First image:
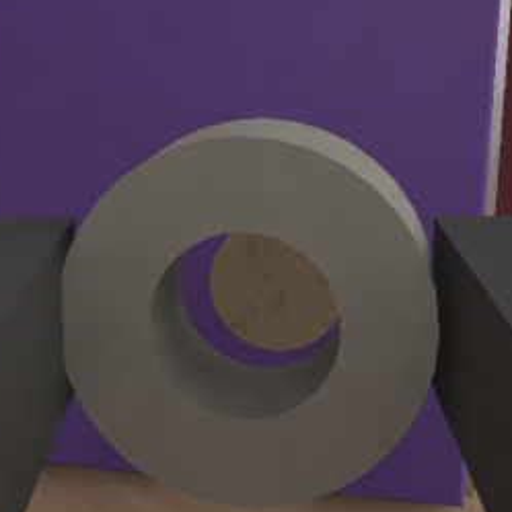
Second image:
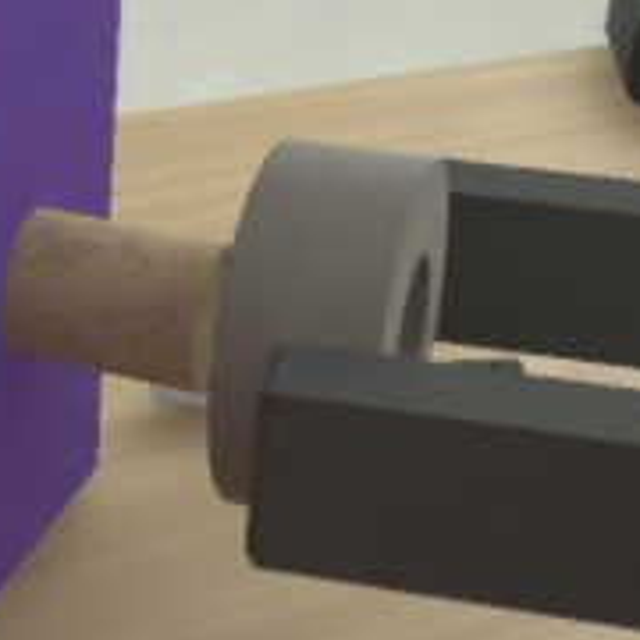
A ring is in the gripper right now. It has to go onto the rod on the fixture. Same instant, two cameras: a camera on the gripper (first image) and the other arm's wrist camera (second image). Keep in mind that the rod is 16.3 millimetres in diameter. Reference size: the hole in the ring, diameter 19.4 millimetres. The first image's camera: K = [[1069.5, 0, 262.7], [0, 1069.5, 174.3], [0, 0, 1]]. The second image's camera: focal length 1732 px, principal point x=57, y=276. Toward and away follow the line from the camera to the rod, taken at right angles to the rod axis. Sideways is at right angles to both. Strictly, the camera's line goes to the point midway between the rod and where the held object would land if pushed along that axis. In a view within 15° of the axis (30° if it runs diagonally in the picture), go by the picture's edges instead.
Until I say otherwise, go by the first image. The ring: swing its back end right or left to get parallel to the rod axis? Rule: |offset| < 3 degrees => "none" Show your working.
Leading end at x=263, y=285
10 mm back along its center line: x=251, y=310
If it were straight, that would be at x=248, y=313
The difference has a component of 1.5 px right
At about 9.53 px/mm, that's 1.5 / 9.53 = 0.2 mm
Its back end leans asin(0.2 / 10) = 1° that way, so its leading end points left
Final answer: none

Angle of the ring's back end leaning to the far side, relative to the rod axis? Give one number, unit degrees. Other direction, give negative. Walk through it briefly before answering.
Leading end at x=263, y=285
10 mm back along its center line: x=251, y=310
If it were straight, that would be at x=248, y=313
The difference has a component of 3.5 px to the near side
At about 8.96 px/mm, that's 3.5 / 8.96 = 0.4 mm
Its back end leans asin(0.4 / 10) = 2° that way, so its leading end points to the far side
Final answer: -2
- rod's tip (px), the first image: x=276, y=285
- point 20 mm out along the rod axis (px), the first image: x=247, y=343
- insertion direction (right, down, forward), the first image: [0.16, -0.19, 0.97]
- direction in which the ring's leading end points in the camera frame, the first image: [0.13, -0.16, 0.98]
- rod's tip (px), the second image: x=216, y=319
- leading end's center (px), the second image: x=260, y=320
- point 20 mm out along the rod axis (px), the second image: x=402, y=359
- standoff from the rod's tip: 4.9 mm
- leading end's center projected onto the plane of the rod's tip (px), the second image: x=215, y=311
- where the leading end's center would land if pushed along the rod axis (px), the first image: x=270, y=273
